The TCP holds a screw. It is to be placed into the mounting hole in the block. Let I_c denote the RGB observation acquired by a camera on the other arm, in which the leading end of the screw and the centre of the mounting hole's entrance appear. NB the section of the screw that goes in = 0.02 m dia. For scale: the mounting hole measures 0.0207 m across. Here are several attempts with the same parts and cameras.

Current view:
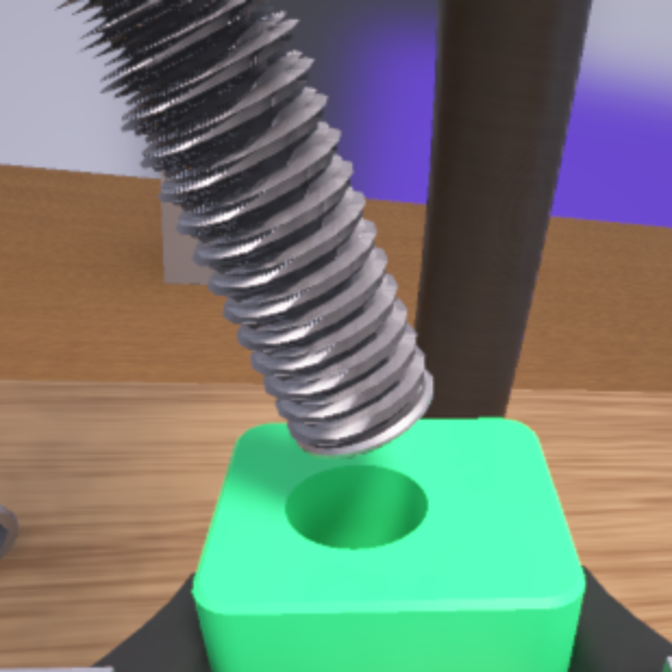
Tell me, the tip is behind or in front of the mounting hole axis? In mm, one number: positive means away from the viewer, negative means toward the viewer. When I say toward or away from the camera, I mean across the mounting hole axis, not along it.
-0.6
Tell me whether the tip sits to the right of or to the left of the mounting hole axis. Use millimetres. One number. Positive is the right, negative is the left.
1.6
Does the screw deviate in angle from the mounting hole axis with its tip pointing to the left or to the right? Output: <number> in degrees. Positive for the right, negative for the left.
19.8
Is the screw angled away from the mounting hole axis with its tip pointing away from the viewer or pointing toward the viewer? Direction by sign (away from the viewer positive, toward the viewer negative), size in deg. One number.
3.1

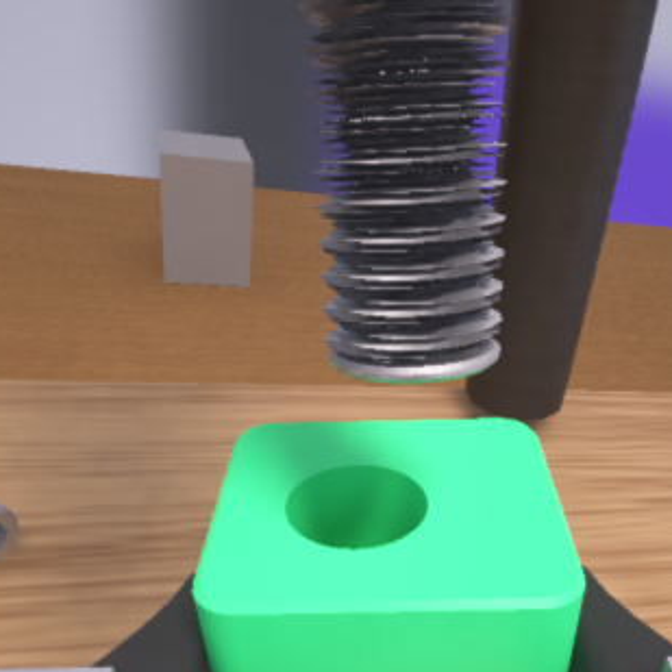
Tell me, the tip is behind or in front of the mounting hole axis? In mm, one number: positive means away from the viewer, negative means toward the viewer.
-7.8
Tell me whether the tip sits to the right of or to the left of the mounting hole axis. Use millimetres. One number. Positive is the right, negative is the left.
7.6
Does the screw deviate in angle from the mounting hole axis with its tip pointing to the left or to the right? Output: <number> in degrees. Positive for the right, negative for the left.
1.2
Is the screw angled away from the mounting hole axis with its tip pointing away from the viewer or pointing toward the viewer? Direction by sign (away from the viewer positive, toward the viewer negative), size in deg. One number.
-9.1

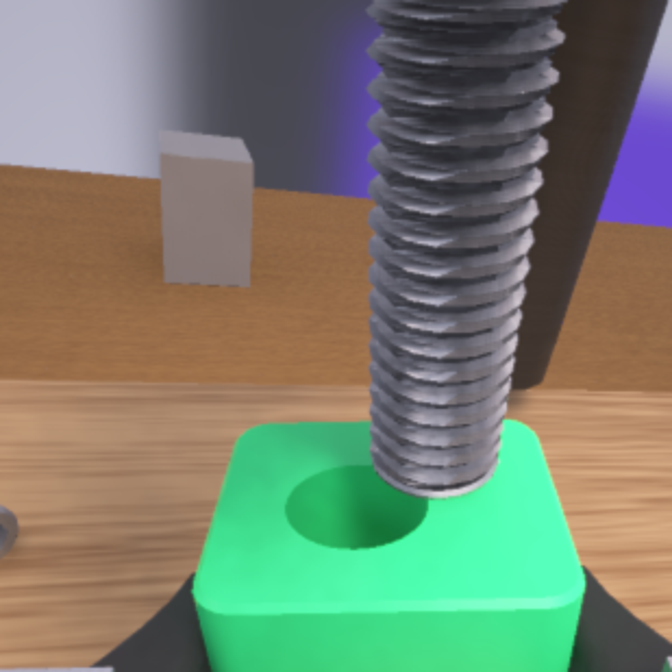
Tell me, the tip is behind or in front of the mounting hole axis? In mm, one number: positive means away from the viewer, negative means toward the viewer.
9.5
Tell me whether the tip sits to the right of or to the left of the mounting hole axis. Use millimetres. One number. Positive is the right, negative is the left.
11.5
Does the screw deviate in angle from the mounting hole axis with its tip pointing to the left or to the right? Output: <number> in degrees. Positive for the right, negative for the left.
-1.6
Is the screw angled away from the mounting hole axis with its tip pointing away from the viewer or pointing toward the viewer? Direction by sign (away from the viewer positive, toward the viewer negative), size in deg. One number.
6.8

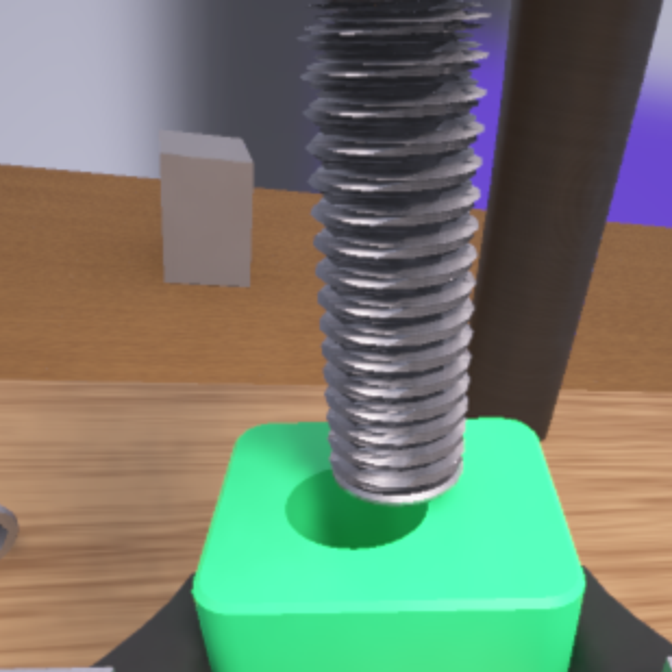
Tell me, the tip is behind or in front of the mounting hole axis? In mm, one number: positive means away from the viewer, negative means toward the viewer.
5.3
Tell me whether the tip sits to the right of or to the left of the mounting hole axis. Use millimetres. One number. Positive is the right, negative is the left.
6.0
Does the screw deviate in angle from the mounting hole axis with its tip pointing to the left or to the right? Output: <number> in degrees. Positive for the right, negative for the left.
0.0
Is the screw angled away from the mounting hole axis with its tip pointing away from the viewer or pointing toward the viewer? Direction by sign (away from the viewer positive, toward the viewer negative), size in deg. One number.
0.0

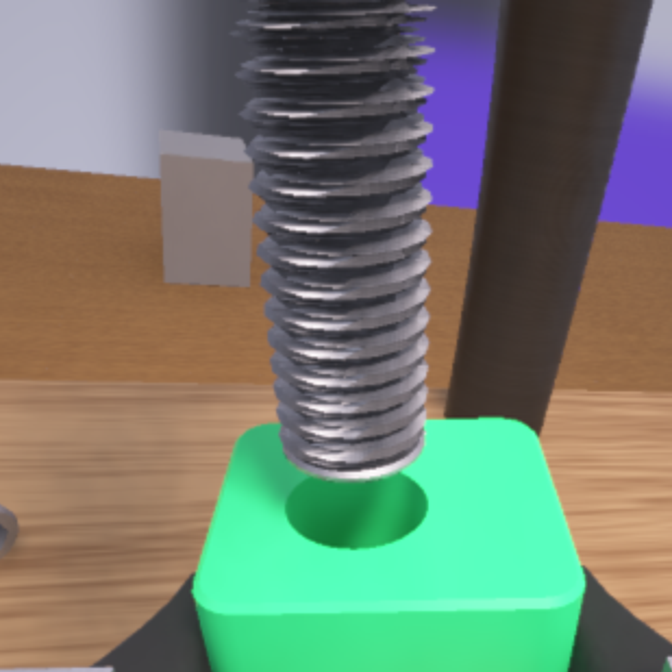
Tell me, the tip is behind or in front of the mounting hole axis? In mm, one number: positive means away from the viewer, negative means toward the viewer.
0.0
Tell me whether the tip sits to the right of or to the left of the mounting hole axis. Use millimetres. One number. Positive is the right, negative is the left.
0.0
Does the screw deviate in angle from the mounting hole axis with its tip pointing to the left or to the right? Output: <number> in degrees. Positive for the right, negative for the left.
0.0
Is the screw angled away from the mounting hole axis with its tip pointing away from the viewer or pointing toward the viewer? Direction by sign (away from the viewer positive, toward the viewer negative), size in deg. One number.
0.0

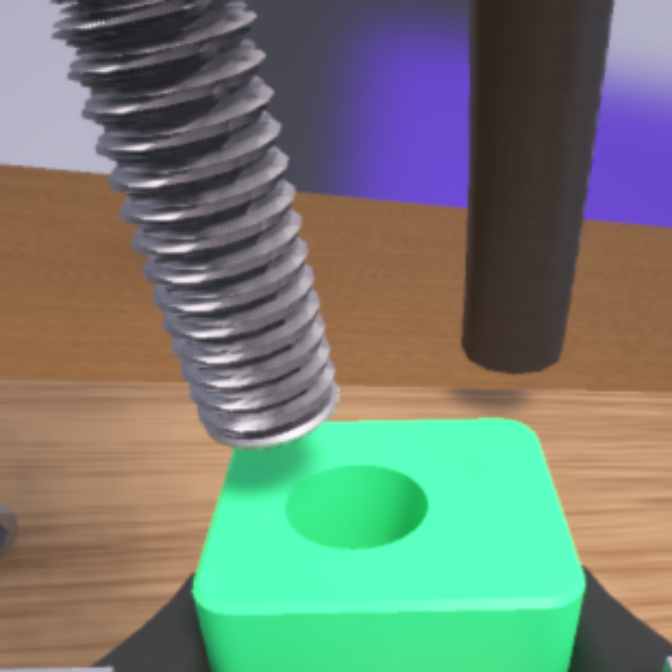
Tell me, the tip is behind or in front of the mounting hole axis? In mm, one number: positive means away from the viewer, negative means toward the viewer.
7.8
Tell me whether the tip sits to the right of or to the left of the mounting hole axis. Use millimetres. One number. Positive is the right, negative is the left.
-10.8
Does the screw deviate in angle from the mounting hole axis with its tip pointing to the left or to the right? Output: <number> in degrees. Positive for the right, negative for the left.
8.0
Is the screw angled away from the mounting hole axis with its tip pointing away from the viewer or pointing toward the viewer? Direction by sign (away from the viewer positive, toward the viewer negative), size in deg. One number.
4.5

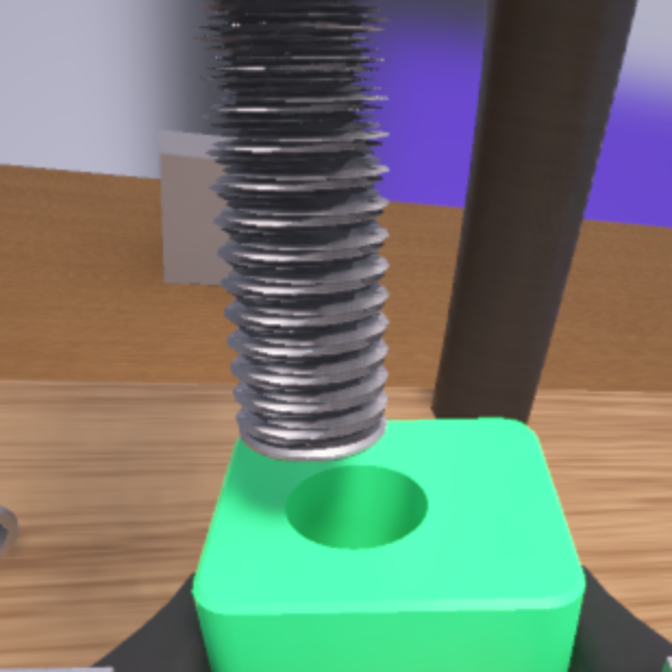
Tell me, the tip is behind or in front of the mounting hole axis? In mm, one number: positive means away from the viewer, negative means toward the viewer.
-0.4
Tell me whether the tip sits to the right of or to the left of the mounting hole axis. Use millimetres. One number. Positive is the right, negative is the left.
-5.3
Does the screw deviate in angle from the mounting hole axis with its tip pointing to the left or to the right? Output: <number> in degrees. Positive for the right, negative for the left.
-1.6
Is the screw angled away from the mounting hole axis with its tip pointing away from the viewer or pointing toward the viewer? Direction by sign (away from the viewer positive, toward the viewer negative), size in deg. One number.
-5.5
